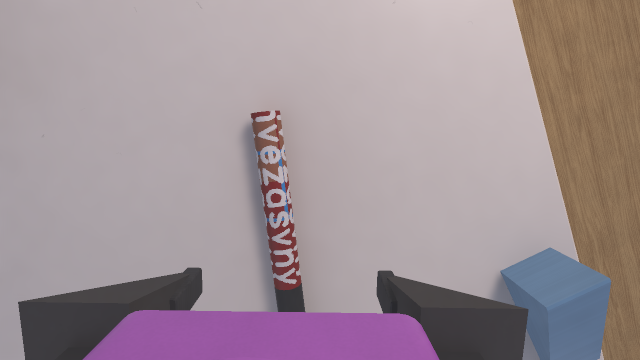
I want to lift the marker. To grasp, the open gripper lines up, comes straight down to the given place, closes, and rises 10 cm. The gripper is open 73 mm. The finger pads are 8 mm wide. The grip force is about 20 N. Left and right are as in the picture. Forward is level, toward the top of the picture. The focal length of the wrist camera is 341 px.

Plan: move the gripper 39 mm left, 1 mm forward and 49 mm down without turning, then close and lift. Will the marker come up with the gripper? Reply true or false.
false

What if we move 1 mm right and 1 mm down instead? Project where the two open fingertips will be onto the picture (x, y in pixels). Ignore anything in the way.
(206, 279) and (379, 281)

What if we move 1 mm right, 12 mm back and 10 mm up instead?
(197, 319) and (381, 321)

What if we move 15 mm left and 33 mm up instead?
(121, 325) and (346, 328)

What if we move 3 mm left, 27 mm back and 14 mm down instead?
(208, 321) and (362, 323)

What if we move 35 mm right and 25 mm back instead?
(287, 334) and (455, 336)

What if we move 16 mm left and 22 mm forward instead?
(159, 230) and (338, 233)

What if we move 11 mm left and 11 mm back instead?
(177, 305) and (349, 308)

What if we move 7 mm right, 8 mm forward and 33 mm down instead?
(237, 235) and (380, 238)
